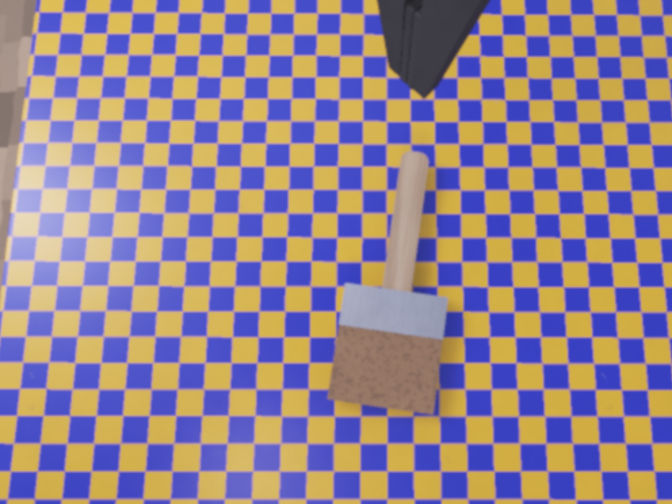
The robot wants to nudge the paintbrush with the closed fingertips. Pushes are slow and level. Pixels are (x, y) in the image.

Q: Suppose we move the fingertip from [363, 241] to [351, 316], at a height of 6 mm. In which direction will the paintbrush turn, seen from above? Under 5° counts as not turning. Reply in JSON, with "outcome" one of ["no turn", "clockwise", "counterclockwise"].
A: {"outcome": "counterclockwise"}
